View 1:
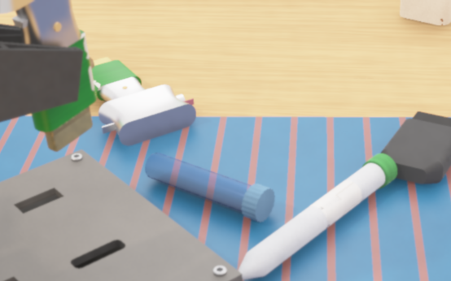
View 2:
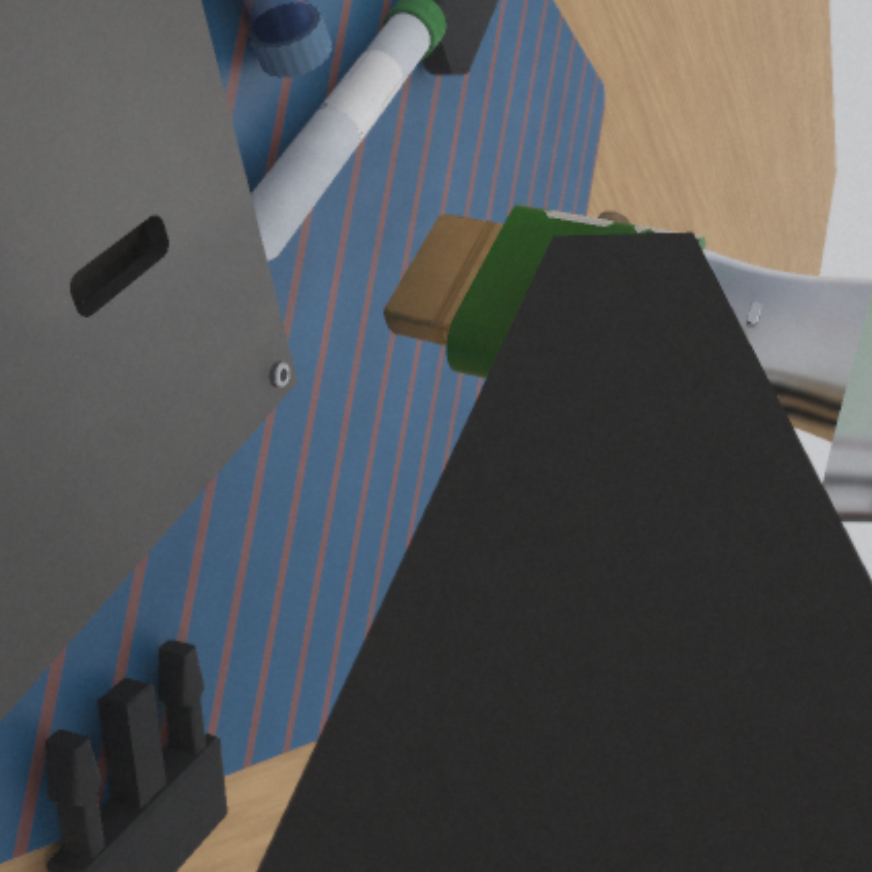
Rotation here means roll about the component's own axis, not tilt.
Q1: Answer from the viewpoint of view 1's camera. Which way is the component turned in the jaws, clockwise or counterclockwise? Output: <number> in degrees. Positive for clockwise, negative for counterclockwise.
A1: -16
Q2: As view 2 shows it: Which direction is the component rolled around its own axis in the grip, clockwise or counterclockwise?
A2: counterclockwise
